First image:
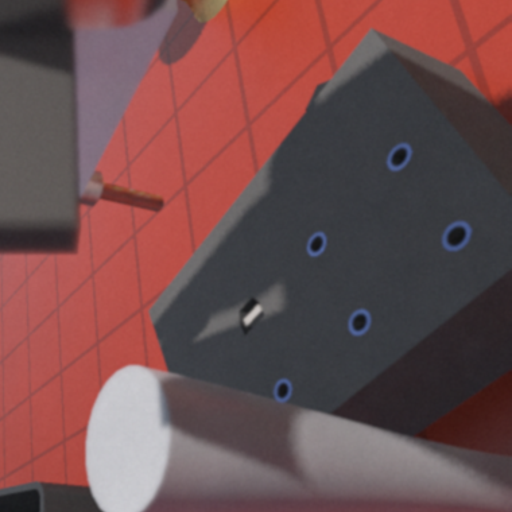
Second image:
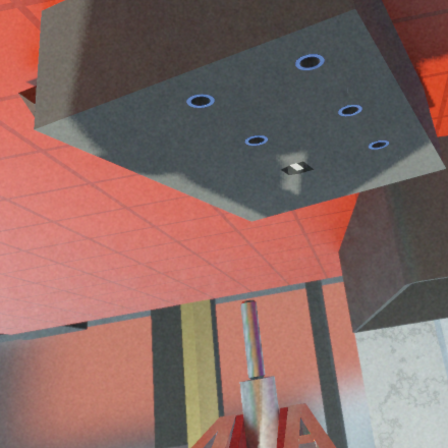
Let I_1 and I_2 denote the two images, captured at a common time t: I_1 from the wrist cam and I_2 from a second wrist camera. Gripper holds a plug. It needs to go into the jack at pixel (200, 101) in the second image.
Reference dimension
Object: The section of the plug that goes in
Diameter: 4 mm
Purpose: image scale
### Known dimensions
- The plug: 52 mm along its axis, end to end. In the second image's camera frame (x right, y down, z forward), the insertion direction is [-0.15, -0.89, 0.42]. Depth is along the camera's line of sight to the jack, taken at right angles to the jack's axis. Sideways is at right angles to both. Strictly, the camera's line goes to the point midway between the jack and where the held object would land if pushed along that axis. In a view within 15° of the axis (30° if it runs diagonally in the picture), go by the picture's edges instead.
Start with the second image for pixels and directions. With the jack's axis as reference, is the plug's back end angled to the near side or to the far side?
Far side
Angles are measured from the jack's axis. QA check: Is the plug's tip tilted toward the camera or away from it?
The tip is tilted 4° toward the camera.
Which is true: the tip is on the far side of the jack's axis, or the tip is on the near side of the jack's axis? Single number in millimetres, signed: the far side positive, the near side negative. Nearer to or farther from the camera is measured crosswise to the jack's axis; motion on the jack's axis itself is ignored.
36.6
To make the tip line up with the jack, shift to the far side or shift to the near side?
Near side
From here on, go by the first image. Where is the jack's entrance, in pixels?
(399, 157)
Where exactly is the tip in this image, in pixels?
(161, 204)
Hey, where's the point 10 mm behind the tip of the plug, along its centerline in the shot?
(125, 196)
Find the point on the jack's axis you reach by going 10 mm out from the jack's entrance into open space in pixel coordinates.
(367, 144)
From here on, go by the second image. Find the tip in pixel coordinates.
(248, 300)
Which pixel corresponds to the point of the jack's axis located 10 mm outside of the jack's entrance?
(204, 142)
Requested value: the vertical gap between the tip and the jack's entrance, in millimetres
37.6
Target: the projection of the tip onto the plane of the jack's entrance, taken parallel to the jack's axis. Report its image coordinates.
(233, 162)
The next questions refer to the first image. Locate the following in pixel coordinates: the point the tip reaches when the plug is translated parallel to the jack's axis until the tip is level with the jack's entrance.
(278, 237)
